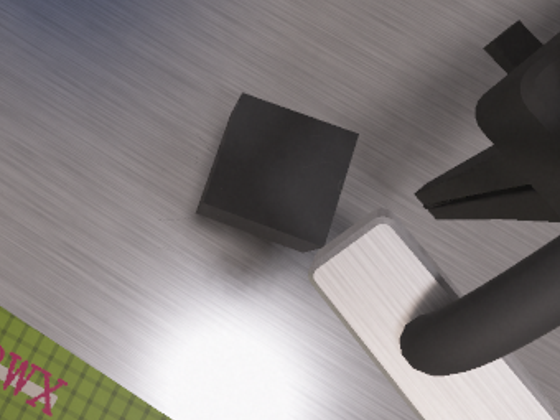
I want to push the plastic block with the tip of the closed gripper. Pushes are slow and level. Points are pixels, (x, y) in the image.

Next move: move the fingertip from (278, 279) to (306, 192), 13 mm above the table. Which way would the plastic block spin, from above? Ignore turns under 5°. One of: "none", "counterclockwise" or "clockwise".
counterclockwise
